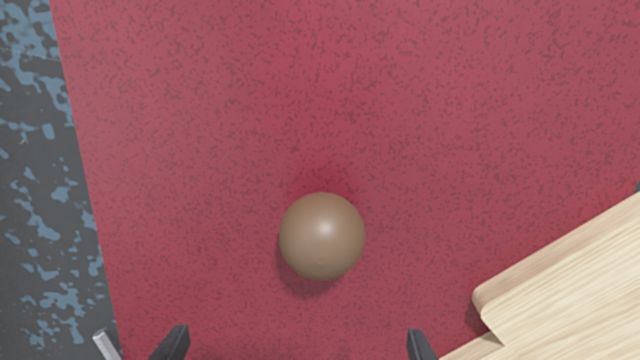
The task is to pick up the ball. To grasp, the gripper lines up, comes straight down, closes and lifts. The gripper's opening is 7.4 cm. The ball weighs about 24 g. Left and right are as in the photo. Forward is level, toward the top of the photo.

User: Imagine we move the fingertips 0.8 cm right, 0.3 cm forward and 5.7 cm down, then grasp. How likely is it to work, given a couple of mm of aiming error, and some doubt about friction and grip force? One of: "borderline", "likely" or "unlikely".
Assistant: likely
